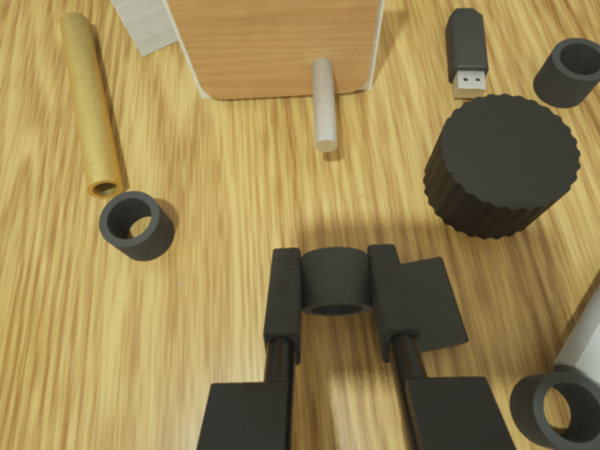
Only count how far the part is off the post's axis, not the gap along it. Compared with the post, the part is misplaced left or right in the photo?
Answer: Right
